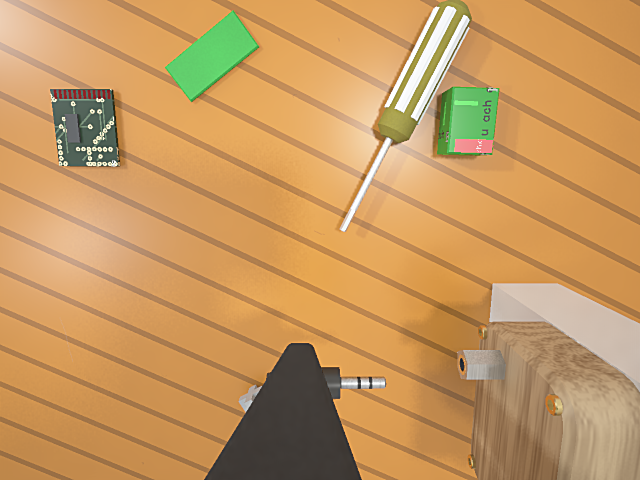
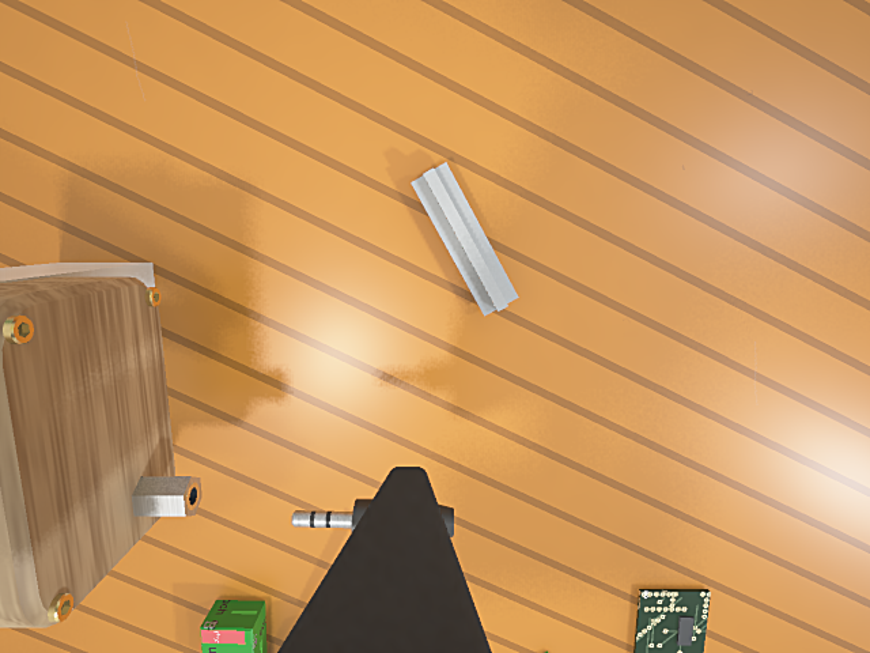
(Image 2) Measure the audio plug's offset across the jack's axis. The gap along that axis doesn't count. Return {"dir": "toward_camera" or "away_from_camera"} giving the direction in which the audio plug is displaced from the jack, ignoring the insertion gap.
{"dir": "toward_camera"}

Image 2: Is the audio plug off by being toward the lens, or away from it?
Toward the lens, 9.0 mm.

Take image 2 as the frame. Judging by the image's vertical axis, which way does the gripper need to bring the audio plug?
Up
